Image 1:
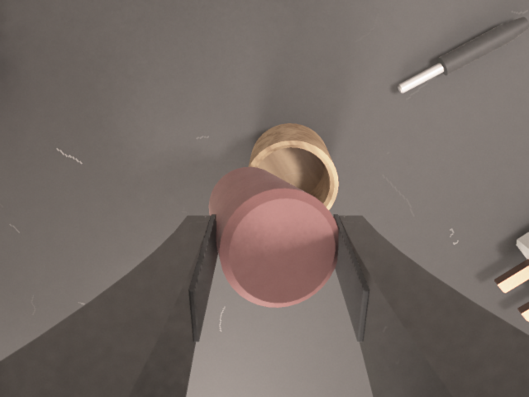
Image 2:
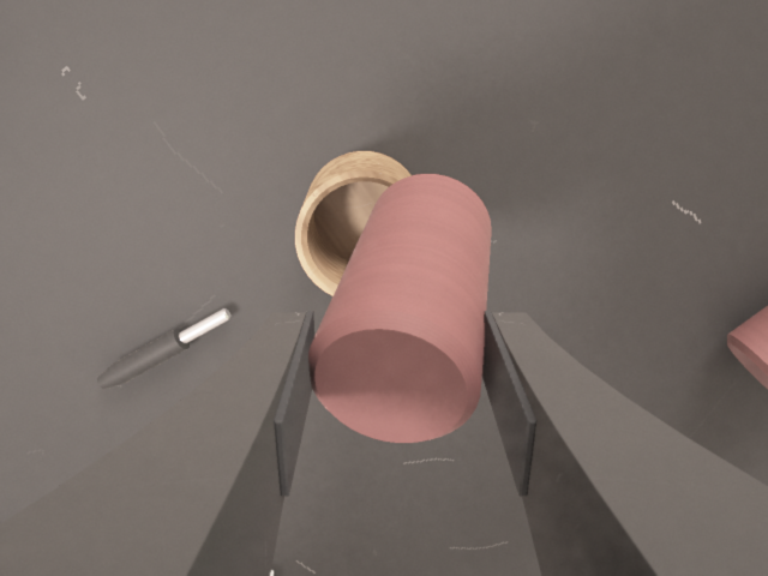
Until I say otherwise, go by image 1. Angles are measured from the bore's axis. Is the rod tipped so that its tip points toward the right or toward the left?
Its tip points toward the left.

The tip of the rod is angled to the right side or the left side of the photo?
It is angled to the left side.

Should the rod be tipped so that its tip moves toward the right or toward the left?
Its tip should move toward the right.

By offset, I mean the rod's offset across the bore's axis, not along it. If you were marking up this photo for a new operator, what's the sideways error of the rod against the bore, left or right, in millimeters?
Left, 15.6 mm

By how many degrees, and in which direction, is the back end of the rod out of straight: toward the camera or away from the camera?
13°, toward the camera

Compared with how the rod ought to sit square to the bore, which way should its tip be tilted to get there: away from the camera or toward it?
Toward it

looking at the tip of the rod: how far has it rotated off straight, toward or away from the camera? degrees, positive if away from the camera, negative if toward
+13°

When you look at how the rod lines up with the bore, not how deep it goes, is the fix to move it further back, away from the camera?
No
